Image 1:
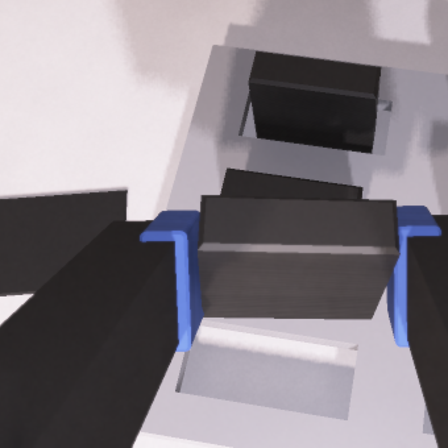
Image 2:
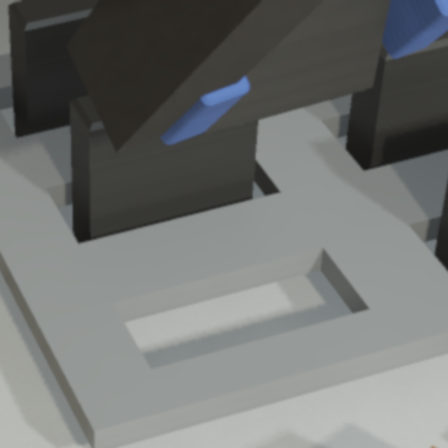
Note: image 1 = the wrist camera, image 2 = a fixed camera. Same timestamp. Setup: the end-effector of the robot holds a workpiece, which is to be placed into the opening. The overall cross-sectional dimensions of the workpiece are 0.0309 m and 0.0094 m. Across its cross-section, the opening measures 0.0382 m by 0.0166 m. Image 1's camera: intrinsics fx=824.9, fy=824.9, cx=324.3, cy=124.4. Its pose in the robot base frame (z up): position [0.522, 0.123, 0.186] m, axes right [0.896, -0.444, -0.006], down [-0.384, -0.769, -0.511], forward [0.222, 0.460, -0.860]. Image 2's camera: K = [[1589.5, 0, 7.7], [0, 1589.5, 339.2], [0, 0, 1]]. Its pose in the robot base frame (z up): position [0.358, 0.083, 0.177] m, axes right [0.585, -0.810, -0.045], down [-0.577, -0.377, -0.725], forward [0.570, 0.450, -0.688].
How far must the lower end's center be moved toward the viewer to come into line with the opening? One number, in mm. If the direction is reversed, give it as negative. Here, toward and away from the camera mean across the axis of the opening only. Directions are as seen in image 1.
+2.8
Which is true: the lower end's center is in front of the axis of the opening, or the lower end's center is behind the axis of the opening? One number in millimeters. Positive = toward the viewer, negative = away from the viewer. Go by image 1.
-2.8
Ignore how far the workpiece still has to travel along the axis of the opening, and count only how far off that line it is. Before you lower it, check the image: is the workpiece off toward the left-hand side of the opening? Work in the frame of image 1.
No
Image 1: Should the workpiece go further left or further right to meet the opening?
left
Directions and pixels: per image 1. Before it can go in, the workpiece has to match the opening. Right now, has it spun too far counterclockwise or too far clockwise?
counterclockwise
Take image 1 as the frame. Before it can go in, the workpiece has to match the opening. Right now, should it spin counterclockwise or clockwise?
clockwise
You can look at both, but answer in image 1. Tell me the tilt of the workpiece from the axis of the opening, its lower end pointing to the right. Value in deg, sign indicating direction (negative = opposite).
-6
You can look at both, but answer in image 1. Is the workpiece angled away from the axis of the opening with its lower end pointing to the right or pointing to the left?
Left
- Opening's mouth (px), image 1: [267, 367]
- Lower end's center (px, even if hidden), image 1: [287, 295]
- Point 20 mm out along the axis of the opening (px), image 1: [261, 342]
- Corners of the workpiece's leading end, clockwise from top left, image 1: [210, 275], [364, 277], [366, 316], [207, 314]
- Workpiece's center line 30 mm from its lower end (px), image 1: [299, 227]
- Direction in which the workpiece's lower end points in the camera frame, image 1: [-0.10, 0.53, 0.84]
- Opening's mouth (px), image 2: [240, 306]
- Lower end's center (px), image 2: [271, 100]
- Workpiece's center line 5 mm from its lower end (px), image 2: [275, 71]
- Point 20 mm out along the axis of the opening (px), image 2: [247, 210]
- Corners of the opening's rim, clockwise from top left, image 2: [112, 302], [323, 247], [370, 309], [151, 369]
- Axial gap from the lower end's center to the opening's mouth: 35.9 mm
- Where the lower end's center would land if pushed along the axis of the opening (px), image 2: [256, 279]
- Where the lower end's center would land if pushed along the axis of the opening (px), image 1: [294, 349]
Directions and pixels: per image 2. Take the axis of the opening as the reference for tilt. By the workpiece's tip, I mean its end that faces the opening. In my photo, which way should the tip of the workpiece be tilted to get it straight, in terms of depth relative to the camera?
Away from the camera
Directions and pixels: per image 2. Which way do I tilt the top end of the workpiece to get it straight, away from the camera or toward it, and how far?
Toward the camera, 5 degrees
